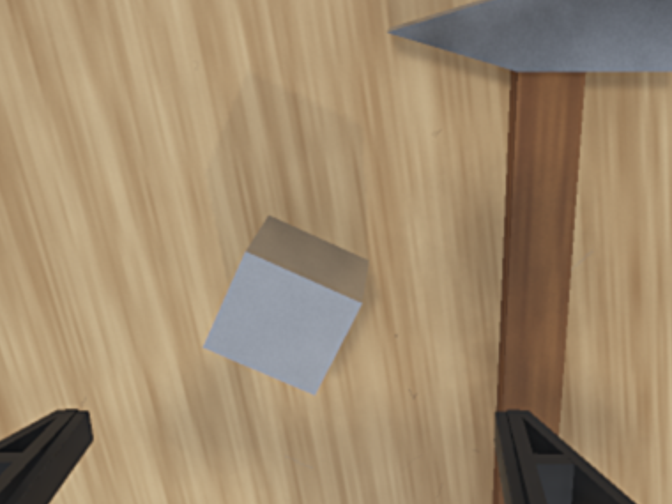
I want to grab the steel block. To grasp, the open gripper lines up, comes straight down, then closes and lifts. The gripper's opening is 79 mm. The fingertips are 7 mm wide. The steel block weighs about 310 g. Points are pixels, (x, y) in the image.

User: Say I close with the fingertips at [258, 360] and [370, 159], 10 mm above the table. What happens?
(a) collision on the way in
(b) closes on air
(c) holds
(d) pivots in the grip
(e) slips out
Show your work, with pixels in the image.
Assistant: Way in: clear.
The fingers overlap it by 23 mm from their tips.
Width at the pads: 33 mm
Once gripped, the pads press on it head-on.
Weight: about 310 g
Center of mass: [290, 301], 1 mm horizontally from the middle of where it's gripped
The pads can hold that.
Answer: c
